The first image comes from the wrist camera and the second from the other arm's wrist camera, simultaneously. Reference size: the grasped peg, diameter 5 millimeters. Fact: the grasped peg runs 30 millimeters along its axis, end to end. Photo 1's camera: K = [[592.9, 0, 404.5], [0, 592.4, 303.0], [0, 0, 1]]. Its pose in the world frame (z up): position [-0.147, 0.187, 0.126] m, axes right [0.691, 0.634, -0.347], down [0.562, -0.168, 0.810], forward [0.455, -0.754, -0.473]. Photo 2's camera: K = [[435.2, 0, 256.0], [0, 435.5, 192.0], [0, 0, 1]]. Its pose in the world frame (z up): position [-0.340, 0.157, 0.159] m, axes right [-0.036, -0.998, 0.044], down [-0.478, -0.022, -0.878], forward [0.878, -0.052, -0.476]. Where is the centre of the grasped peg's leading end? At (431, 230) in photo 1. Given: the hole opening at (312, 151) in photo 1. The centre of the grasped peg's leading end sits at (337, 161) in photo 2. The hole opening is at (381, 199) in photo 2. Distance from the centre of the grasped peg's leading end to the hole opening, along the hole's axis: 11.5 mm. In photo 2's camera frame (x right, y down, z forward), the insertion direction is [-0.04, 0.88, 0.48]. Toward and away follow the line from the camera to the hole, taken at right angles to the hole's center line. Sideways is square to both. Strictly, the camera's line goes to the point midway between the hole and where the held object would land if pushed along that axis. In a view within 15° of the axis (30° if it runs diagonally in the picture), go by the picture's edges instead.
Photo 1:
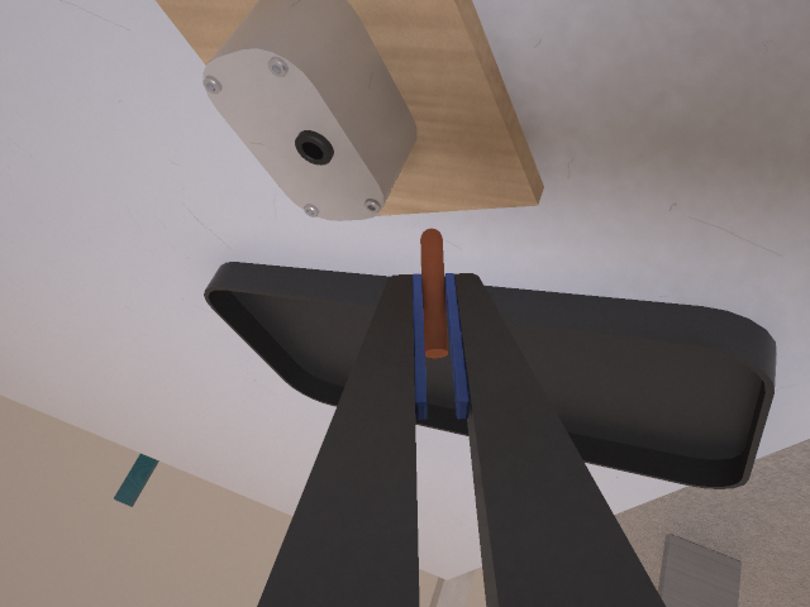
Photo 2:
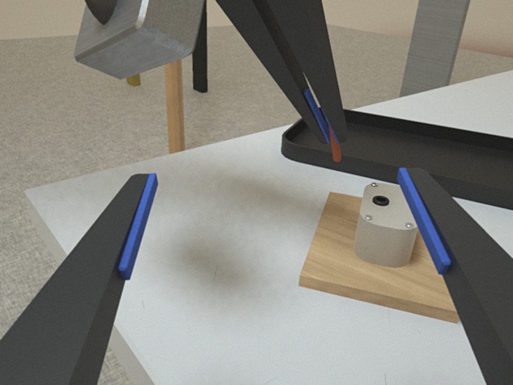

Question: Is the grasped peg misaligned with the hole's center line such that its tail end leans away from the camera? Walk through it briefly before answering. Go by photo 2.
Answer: If it were straight, the grasped peg would be seen about 67° from end-on
It's seen about 81° from end-on
Its tail end leans 81 - 67 = 14° away from the camera, so its leading end points towards the camera
=> Yes
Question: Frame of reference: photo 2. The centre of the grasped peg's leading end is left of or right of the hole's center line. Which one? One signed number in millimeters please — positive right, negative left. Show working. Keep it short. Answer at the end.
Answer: Leading end at (337, 161), hole at (381, 199)
Gap along the axis ≈ 11.5 mm
Pushed straight in, it lands at (335, 178)
Its miss has a component of 48.7 px left
Scale that way ≈ 1.65 px/mm
Offset = 48.7 / 1.65 = 29.5 mm
=> -29.5
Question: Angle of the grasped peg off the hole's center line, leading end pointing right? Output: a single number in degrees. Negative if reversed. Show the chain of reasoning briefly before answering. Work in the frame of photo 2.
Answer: Leading end at (337, 161)
10 mm back along its center line: (335, 146)
If it were straight, that would be at (339, 147)
The difference has a component of 4.6 px left
At about 1.62 px/mm, that's 4.6 / 1.62 = 2.8 mm
Its tail end leans asin(2.8 / 10) = 16° that way, so its leading end points right
=> 16
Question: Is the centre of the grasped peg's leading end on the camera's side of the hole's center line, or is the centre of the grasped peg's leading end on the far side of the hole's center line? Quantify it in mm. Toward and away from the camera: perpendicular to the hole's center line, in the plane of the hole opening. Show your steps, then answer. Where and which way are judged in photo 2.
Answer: Photo 2: leading end at (337, 161), hole at (381, 199)
Photo 1: leading end at (431, 230), hole at (312, 151)
Let g be the gap along the axis, d the offset away from photo 2's camera, and s the offset to the right in photo 2
s ≈ -29.4 mm
In photo 2 it looks 17.8 mm out along the axis: 0.89 g + 0.46 d + 0.03 s = 17.8
In photo 1 it looks 31.3 mm across the axis (right is positive): 0.85 d - 0.53 s = 31.3
Solving: g = 11.4 mm, d = 18.5 mm
=> Far side, 18.5 mm
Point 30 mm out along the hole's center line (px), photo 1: (254, 245)
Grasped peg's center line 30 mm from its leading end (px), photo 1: (435, 352)
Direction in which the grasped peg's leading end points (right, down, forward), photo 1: [-0.01, -0.89, 0.46]
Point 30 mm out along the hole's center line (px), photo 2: (390, 152)
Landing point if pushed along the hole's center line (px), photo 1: (446, 194)
